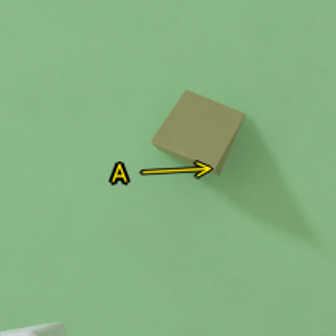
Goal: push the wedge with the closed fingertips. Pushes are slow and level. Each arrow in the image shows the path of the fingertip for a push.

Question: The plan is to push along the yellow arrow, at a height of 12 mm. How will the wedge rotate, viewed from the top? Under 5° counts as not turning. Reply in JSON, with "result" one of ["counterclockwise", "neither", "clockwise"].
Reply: {"result": "counterclockwise"}

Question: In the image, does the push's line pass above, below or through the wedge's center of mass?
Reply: Below it

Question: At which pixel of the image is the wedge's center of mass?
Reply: [197, 138]
